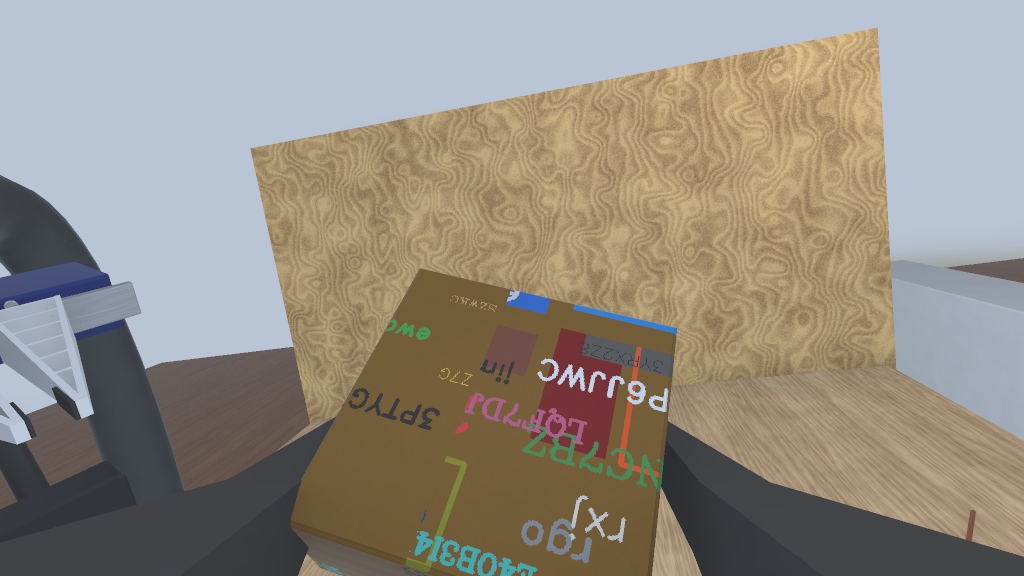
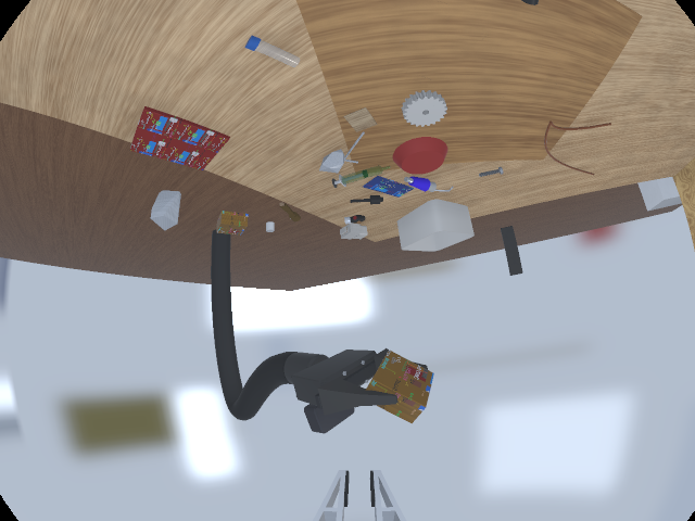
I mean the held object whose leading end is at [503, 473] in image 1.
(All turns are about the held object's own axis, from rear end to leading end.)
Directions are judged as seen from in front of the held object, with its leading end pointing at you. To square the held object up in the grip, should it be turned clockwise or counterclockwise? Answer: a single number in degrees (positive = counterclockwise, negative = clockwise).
-17
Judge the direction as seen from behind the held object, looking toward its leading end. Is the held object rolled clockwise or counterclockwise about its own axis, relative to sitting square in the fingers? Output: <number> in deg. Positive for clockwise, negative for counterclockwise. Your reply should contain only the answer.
+17
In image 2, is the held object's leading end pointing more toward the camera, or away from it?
toward
